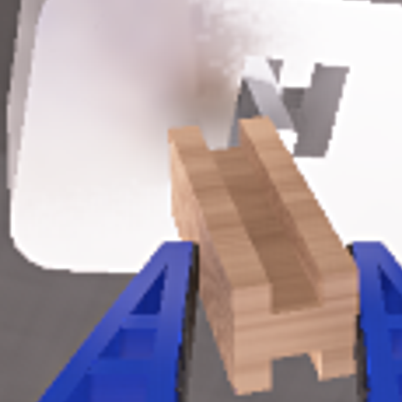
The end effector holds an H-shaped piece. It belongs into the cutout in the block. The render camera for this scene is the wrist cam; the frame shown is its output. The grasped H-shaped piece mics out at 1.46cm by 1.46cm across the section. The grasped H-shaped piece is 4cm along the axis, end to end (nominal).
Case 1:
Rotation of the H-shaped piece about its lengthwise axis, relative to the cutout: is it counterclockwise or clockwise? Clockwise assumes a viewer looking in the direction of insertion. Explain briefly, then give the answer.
Across its tip, its midline runs from (170, 174) to (268, 160)
Matched to the cutout, that would run from (170, 164) to (267, 170)
So it's rolled about 12° counterclockwise
Answer: Counterclockwise
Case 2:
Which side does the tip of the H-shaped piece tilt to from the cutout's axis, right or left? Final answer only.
Left
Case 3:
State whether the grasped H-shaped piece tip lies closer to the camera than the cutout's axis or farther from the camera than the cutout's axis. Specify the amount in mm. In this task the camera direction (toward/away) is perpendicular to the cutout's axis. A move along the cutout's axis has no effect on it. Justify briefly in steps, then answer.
Tip at (220, 167), cutout at (287, 109)
Gap along the axis ≈ 7.1 mm
Pushed straight in, it lands at (211, 143)
Its miss has a component of 2.4 px farther from the camera
Scale that way ≈ 5.72 px/mm
Offset = 2.4 / 5.72 = 0.4 mm
Answer: 0.4 mm farther
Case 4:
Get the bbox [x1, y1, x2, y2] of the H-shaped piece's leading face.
[168, 118, 269, 215]
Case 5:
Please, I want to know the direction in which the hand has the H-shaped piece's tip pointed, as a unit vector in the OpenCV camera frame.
[-0.26, -0.40, 0.88]
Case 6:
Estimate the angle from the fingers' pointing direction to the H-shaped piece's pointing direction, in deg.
15
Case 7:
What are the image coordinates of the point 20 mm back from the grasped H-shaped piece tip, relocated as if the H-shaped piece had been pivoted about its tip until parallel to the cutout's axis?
(247, 246)
